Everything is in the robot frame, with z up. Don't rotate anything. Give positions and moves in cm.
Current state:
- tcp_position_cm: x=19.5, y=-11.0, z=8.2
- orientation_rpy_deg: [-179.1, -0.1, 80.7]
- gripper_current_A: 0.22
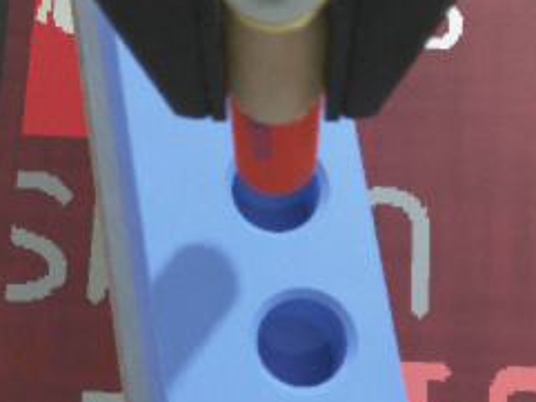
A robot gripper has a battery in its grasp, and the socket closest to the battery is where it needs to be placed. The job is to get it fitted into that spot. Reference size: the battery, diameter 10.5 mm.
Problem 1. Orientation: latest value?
[-179.1, -0.1, 80.7]
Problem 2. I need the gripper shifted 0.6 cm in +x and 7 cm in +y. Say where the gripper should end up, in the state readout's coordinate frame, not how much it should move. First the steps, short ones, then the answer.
Now at x=19.5, y=-11.0, z=8.2
Move by x=0.6, y=7.0, z=0.0
x: 19.5 + 0.6 = 20.1
y: -11.0 + 7.0 = -4.0
z: 8.2 + 0.0 = 8.2
So: x=20.1, y=-4.0, z=8.2
